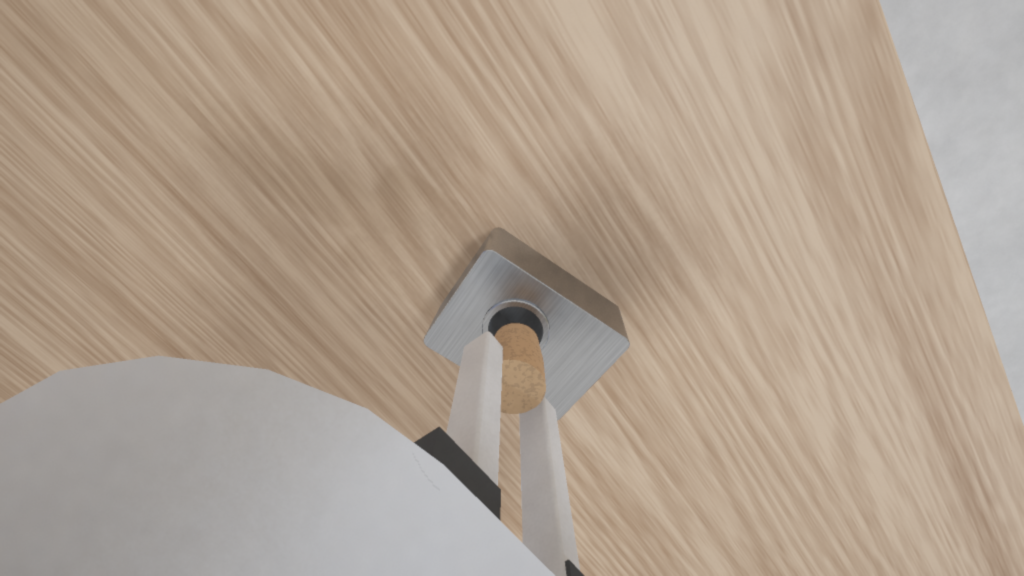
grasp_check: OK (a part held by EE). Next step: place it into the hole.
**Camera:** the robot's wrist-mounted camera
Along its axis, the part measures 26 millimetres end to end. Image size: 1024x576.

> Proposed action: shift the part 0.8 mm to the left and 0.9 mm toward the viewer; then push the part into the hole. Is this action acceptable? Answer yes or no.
Yes. It's already straight, so go ahead.
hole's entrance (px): [515, 331]
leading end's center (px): [516, 342]
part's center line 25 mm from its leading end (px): [511, 386]
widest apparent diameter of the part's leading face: 44 px
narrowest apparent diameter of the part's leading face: 37 px
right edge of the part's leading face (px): [538, 345]
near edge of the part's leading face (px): [518, 323]
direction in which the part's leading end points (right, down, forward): [0.06, -0.44, 0.89]
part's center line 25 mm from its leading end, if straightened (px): [510, 384]
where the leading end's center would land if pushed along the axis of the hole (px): [517, 333]
